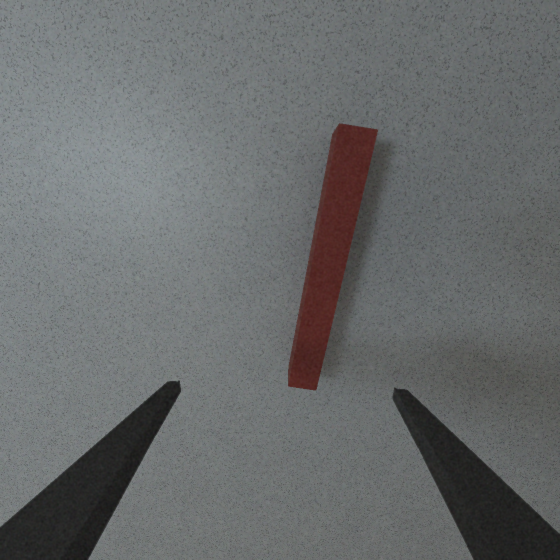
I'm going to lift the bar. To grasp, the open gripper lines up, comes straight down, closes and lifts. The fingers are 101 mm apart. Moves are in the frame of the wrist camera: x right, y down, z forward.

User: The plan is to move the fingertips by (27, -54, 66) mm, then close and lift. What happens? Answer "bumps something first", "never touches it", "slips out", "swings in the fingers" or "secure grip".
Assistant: secure grip

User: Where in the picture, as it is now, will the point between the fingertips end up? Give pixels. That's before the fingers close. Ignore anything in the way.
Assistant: (319, 277)

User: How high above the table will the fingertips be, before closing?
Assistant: 8 mm

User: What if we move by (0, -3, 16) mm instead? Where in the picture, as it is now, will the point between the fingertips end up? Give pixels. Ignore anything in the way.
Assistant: (284, 371)

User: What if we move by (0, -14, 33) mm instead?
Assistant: (284, 343)
